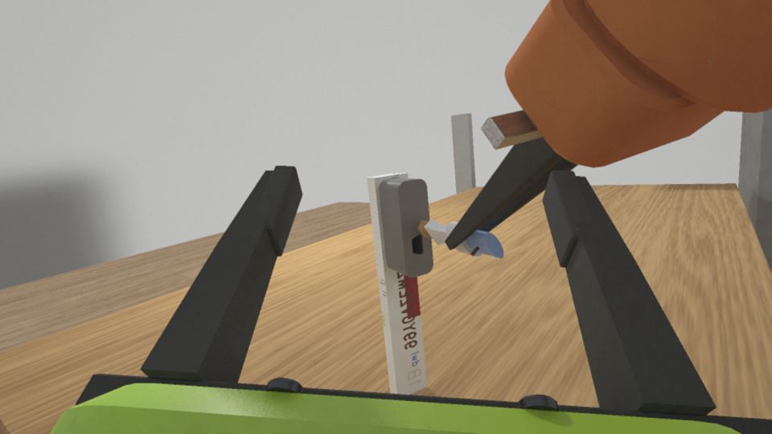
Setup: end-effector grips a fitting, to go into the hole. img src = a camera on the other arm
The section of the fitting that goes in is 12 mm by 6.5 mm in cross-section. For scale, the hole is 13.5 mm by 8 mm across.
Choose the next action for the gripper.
Turn the fitting 34 degrees clockwise, as seen from its rear end. Shift the fitting 12 mm down in the image. Then push it straight in.
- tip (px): (423, 229)
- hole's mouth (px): (417, 245)
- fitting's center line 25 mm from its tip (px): (445, 234)
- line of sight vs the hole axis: 36 degrees
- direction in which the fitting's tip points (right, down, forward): [-0.48, -0.10, 0.87]
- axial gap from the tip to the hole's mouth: 2 mm
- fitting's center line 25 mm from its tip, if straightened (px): (446, 234)
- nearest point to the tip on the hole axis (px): (419, 245)
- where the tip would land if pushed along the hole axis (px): (421, 229)
